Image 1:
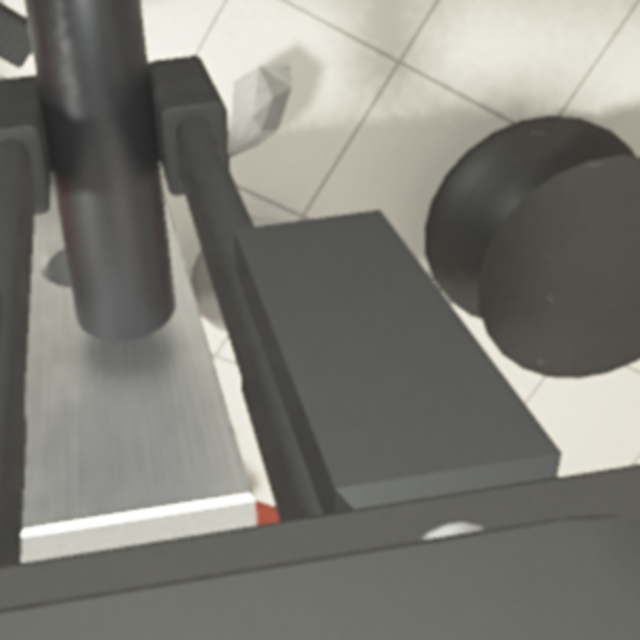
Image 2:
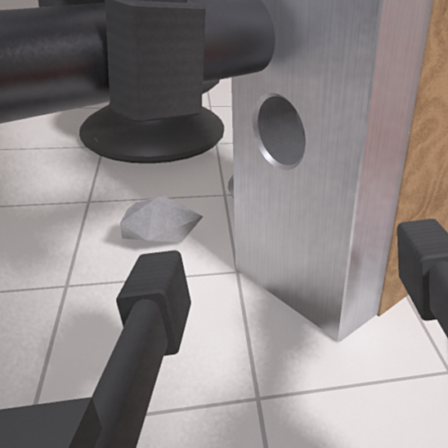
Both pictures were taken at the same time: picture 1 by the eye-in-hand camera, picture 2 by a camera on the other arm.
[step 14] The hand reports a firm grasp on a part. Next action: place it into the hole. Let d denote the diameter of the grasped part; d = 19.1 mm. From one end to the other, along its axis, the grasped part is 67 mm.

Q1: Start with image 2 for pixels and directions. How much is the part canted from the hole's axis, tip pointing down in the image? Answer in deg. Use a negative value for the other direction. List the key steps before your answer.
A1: Tip at (249, 34)
50 mm back along its center line: (54, 60)
If it were straight, that would be at (53, 63)
The difference has a component of 2.4 px up in the image
At about 5.57 px/mm, that's 2.4 / 5.57 = 0.4 mm
Its back end leans asin(0.4 / 50) = 0° that way
Final answer: 0
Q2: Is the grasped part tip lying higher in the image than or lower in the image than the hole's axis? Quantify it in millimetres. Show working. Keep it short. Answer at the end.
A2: Tip at (249, 34), hole at (277, 132)
Gap along the axis ≈ 4.4 mm
Pushed straight in, it lands at (262, 32)
Its miss has a component of 101.0 px up in the image
Scale that way ≈ 3.83 px/mm
Offset = 101.0 / 3.83 = 26.4 mm
Final answer: Higher, 26.4 mm
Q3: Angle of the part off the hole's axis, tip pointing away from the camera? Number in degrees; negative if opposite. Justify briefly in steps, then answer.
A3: Tip at (249, 34)
50 mm back along its center line: (54, 60)
If it were straight, that would be at (53, 63)
The difference has a component of 1.9 px towards the camera
At about 1.92 px/mm, that's 1.9 / 1.92 = 1.0 mm
Its back end leans asin(1.0 / 50) = 1° that way, so its tip points away from the camera
Final answer: 1
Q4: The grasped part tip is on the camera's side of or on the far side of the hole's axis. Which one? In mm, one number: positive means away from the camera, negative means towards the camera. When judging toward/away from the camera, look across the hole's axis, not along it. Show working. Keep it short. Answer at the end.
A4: Image 2: tip at (249, 34), hole at (277, 132)
Image 1: tip at (125, 306), hole at (88, 258)
Let g be the gap along the axis, d the offset away from image 2's camera, and s the offset downward in image 2
s ≈ -26.4 mm
In image 2 it looks -0.9 mm out along the axis: 0.77 g + 0.63 d + 0.07 s = -0.9
In image 1 it looks 5.7 mm across the axis (right is positive): 0.94 d - 0.35 s = 5.7
Solving: g = 4.3 mm, d = -3.8 mm
Final answer: -3.8
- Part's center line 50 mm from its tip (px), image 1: (90, 52)
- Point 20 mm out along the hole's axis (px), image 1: (77, 177)
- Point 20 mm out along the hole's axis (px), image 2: (221, 150)
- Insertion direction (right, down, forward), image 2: [0.69, -0.36, 0.63]
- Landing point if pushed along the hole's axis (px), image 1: (128, 326)
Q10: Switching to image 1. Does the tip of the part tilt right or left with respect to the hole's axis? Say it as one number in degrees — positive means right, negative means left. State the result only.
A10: 1
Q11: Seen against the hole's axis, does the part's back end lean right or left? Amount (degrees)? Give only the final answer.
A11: Left, 1°
